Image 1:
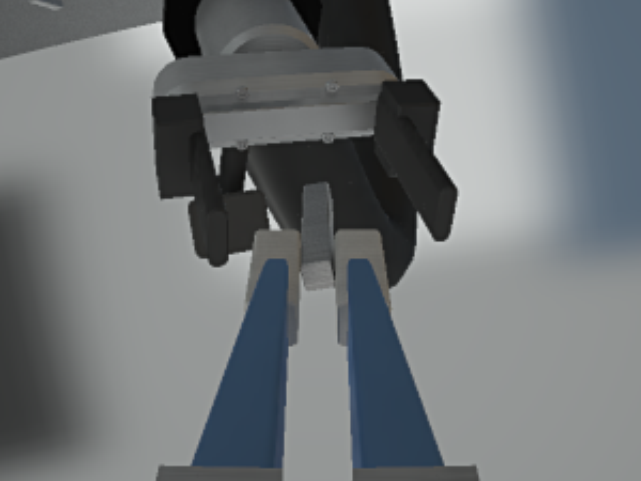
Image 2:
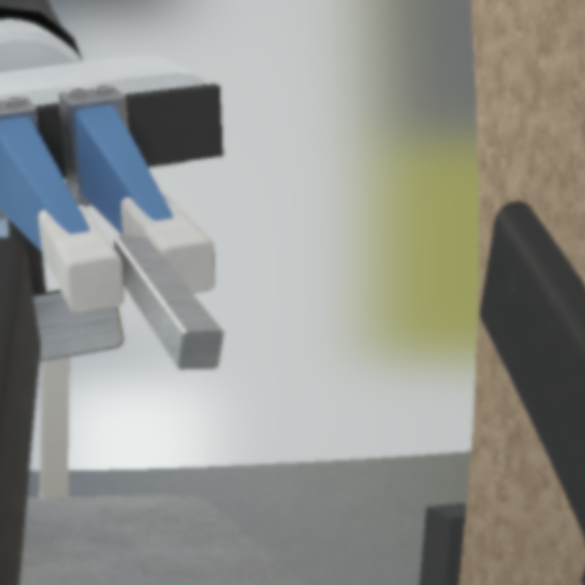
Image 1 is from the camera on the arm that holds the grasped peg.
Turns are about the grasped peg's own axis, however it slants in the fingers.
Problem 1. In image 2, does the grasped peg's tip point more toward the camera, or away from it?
toward
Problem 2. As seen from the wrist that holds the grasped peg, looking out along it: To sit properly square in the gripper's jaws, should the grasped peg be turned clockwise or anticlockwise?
clockwise
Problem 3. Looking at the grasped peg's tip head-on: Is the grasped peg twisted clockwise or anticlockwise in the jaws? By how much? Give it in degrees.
clockwise, 11°
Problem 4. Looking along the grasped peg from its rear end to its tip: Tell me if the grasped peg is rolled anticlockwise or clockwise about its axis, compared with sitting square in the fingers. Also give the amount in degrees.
anticlockwise, 11°
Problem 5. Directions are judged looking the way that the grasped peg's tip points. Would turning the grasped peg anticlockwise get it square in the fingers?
no
